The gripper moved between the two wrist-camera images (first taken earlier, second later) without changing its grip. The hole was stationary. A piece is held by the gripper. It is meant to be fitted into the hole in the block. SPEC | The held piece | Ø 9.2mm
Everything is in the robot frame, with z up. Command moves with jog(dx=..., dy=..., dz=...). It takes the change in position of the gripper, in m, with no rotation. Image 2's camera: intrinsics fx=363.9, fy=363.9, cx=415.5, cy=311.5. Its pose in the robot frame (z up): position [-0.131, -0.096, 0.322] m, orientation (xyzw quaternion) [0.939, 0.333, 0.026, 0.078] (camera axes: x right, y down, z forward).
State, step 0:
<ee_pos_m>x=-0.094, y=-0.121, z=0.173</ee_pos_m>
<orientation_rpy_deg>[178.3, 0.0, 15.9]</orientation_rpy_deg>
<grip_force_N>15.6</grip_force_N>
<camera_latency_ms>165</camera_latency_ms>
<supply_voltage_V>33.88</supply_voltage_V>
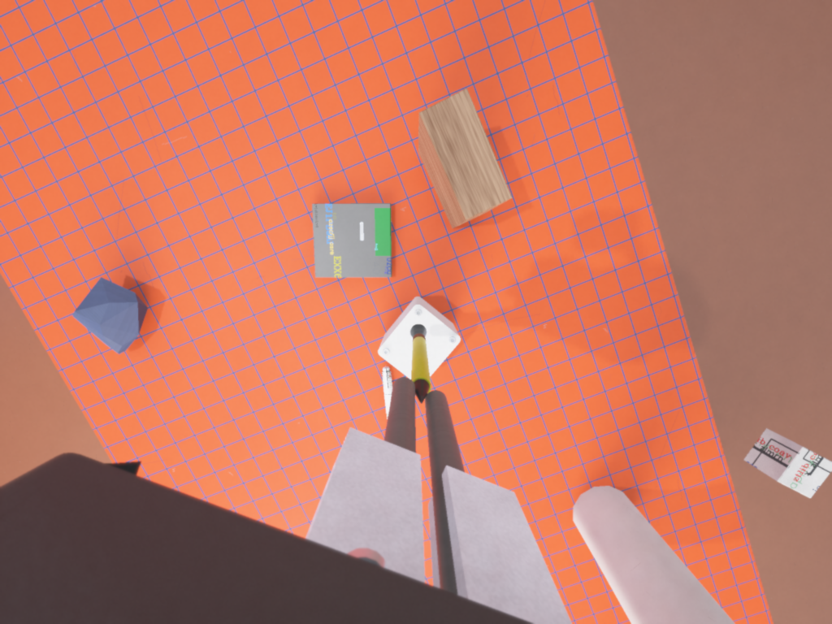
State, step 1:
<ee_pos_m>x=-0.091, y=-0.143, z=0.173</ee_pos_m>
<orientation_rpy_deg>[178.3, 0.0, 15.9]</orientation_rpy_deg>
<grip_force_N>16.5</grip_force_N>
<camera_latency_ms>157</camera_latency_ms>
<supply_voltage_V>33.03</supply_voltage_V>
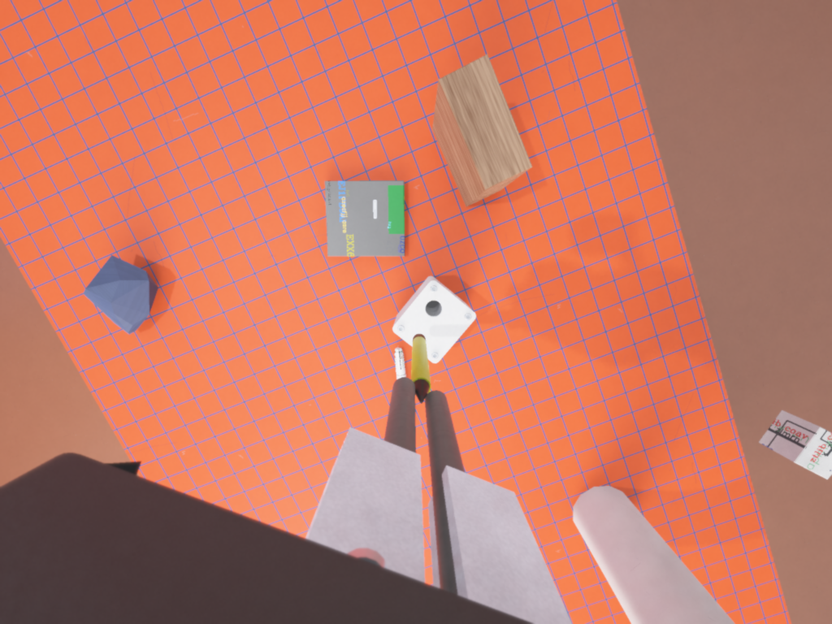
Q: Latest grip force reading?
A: 16.5 N
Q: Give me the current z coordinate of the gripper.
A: 0.173 m
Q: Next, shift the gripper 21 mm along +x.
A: jog(dx=0.021, dy=0.000, dz=0.000)
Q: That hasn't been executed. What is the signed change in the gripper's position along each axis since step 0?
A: x=0.003, y=-0.022, z=0.000
